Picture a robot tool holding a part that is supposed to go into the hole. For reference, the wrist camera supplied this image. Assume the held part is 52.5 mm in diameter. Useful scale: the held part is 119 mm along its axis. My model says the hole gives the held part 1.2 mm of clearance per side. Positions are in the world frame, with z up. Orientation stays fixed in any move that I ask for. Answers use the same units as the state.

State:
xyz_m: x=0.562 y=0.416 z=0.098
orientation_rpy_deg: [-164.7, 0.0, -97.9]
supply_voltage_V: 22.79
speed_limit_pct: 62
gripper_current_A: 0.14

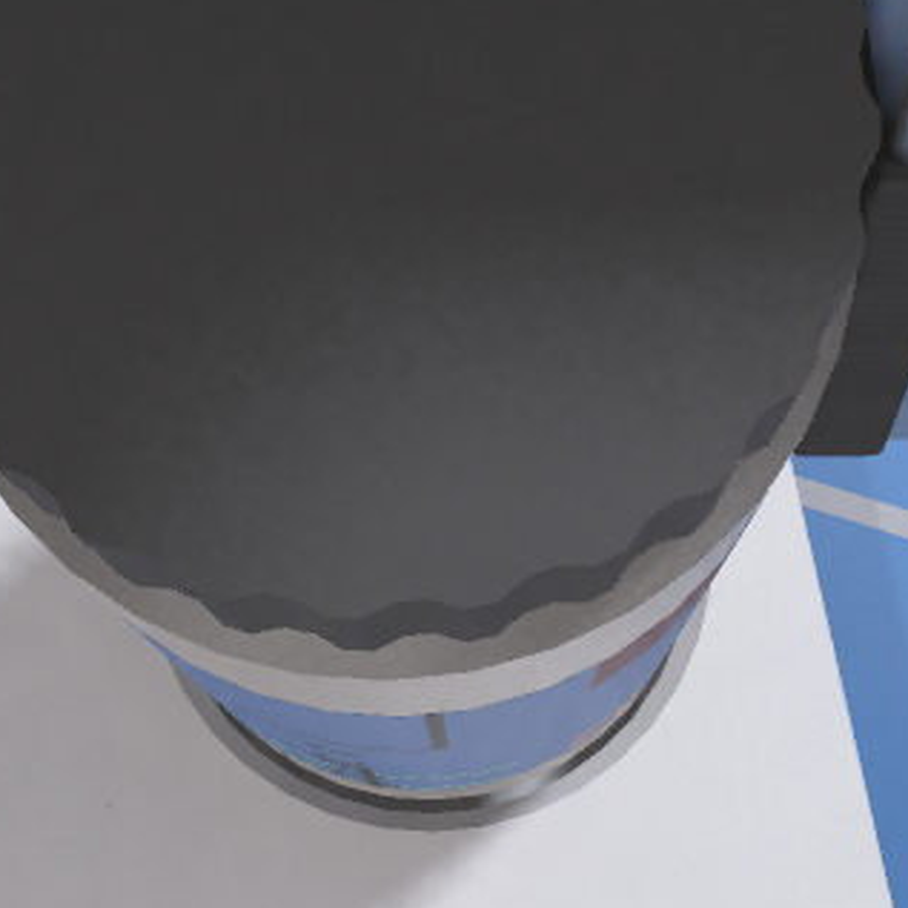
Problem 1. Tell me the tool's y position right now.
0.416

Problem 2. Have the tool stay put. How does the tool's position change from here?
x=0.000 y=0.000 z=0.000
